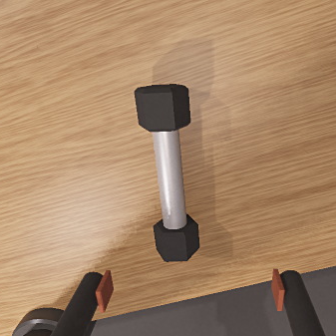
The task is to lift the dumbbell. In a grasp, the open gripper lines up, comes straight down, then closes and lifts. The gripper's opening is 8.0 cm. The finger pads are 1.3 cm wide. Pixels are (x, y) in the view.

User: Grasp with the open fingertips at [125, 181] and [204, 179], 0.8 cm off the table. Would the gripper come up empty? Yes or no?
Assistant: No
